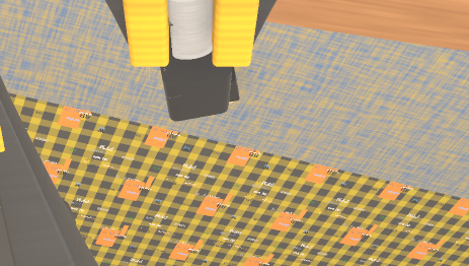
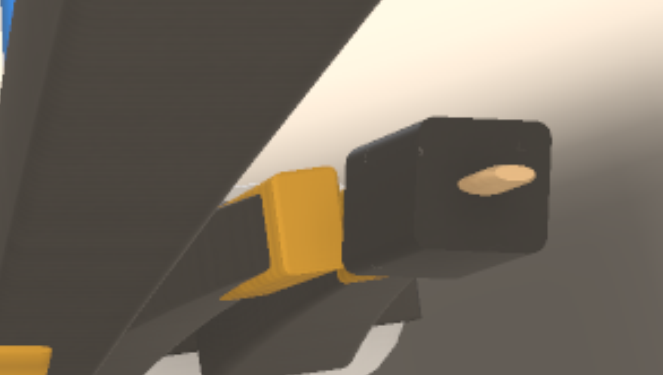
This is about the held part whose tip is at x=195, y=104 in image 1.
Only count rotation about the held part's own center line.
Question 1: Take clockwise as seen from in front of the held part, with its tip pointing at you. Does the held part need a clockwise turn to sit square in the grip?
No
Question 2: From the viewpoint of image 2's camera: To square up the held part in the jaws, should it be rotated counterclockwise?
Yes
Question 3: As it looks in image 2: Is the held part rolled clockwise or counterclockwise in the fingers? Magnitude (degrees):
10 degrees clockwise
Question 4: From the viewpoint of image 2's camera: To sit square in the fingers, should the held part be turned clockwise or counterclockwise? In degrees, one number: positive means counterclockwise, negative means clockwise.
10
